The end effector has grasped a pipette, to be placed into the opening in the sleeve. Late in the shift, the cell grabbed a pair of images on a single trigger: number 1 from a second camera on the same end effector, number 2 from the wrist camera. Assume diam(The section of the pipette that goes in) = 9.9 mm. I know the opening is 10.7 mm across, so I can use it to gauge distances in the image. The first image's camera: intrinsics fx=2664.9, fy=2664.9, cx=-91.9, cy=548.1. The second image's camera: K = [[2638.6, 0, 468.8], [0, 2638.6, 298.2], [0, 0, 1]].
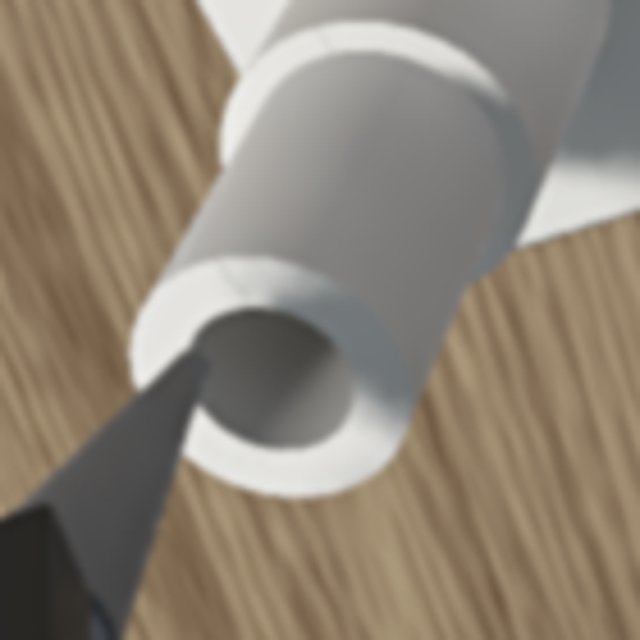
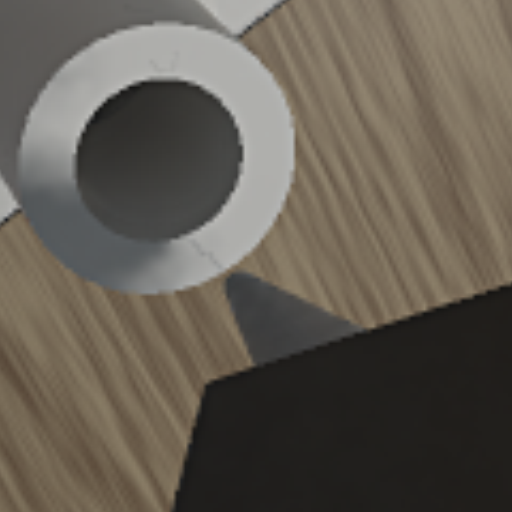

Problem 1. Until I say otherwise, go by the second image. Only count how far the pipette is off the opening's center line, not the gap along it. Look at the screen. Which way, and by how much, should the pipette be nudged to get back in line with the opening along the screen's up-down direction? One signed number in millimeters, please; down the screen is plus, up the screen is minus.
-5.9 mm
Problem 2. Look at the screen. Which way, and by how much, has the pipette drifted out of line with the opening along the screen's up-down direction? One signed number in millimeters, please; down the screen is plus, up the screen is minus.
+5.9 mm
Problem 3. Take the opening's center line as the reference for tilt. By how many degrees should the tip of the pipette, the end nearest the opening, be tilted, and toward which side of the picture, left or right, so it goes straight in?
3° to the right
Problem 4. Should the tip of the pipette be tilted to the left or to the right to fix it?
The tip should be tilted to the right.
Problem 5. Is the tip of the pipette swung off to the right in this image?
No.
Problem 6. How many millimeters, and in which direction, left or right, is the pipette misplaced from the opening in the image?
2.8 mm, right
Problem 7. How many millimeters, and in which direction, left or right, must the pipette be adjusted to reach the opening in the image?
2.8 mm, left
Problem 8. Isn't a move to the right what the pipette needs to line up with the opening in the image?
No
